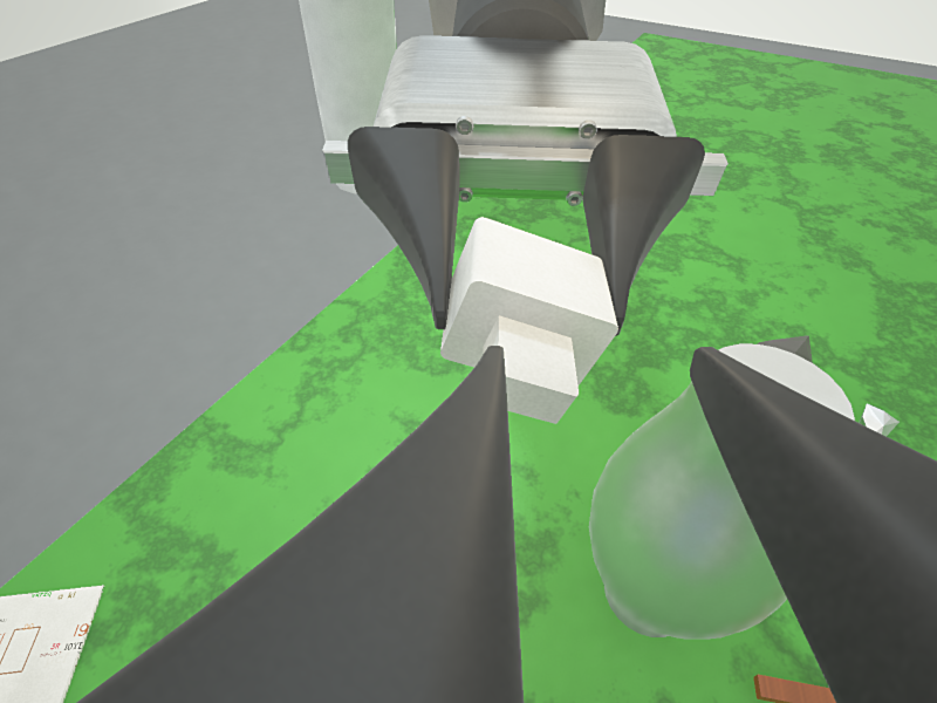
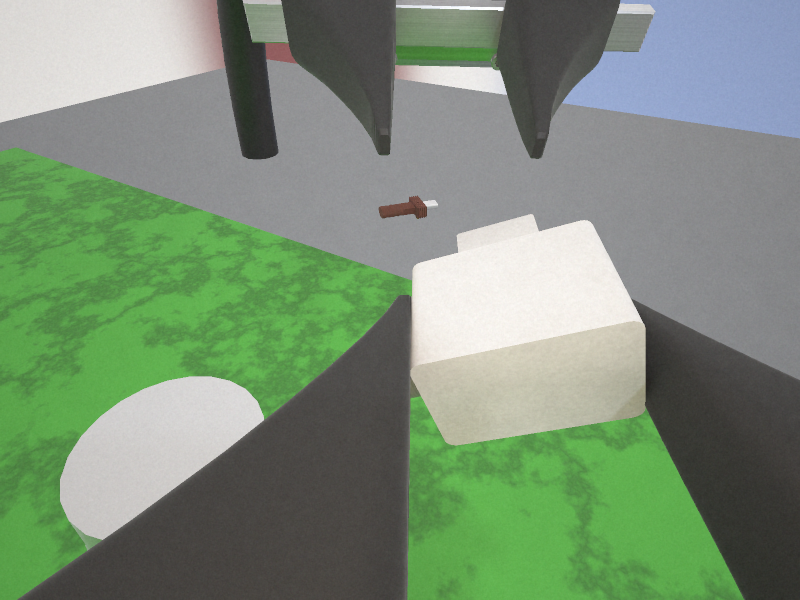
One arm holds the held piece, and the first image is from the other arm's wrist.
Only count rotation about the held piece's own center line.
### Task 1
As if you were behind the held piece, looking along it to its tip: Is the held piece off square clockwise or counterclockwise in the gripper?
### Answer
counterclockwise
